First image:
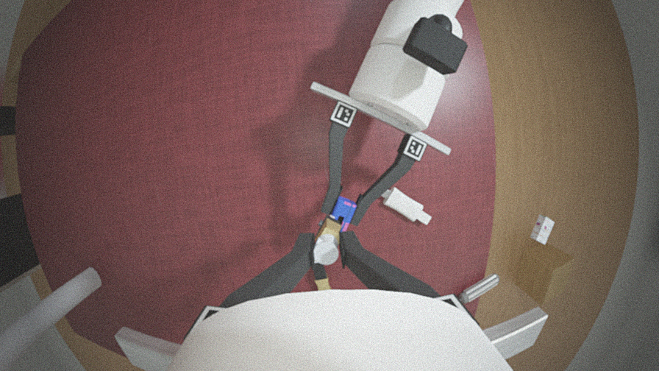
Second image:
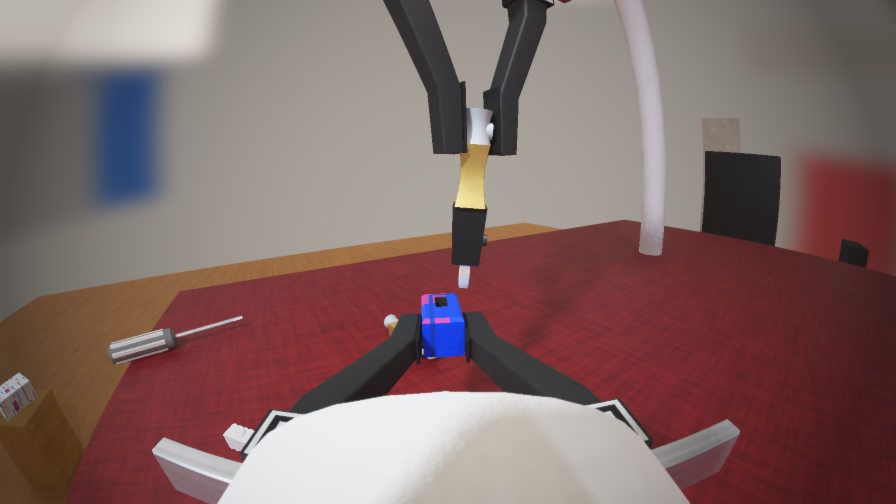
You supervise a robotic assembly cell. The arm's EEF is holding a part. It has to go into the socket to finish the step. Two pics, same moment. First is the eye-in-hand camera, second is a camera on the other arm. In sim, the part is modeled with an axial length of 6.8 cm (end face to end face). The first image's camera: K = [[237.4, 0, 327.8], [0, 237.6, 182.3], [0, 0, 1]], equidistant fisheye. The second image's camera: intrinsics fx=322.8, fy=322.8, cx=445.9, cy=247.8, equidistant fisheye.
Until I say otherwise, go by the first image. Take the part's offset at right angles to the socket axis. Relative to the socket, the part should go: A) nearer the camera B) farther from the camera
B
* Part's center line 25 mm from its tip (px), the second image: (468, 223)
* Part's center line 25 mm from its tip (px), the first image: (328, 229)
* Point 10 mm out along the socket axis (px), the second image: (440, 278)
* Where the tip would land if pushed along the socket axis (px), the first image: (329, 218)
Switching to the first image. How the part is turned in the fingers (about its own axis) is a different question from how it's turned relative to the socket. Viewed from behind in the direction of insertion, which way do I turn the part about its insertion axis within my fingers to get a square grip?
Anticlockwise
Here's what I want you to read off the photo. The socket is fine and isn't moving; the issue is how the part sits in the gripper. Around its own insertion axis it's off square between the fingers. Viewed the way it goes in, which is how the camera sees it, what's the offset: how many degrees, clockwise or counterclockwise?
30 degrees clockwise
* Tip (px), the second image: (463, 284)
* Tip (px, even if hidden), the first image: (329, 220)
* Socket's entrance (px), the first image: (339, 222)
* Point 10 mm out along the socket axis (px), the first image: (340, 226)
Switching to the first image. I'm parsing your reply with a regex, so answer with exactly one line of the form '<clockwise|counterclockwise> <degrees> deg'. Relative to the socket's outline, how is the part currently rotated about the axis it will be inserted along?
clockwise 7 deg
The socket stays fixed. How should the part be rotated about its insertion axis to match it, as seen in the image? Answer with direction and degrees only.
counterclockwise 7 degrees
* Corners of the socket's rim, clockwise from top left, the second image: (435, 297), (445, 296), (447, 306), (436, 306)
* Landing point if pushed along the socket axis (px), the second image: (463, 300)
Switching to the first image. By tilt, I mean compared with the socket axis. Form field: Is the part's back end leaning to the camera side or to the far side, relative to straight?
The back end leans 5° to the camera side.
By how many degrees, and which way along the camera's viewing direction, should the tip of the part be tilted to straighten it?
5° toward the camera
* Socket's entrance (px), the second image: (441, 301)
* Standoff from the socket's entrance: 7.3 mm
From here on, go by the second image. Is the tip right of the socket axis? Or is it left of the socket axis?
Right
